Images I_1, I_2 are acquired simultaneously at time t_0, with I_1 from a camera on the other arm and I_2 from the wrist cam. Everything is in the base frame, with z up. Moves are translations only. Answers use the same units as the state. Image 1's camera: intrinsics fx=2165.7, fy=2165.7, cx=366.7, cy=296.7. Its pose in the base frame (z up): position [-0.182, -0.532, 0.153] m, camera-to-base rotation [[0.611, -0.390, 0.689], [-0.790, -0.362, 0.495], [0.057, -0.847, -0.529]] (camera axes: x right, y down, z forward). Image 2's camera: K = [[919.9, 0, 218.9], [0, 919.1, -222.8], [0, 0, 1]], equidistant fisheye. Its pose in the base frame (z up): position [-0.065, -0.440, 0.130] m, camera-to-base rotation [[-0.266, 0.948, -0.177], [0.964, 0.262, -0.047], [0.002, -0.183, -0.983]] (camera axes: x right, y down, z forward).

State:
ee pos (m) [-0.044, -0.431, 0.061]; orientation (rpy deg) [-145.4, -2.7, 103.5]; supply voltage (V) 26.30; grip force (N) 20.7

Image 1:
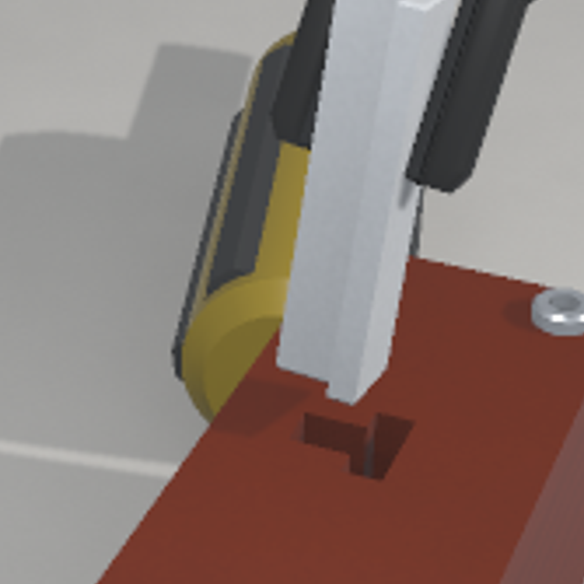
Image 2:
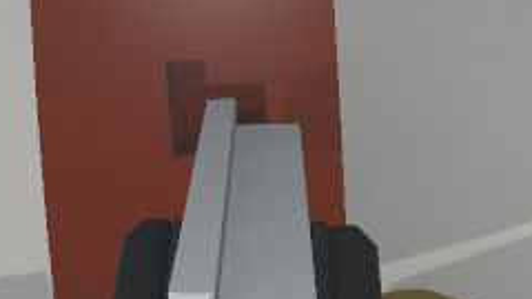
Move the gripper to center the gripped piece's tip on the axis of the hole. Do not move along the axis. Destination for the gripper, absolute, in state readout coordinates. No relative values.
[-0.046, -0.435, 0.061]
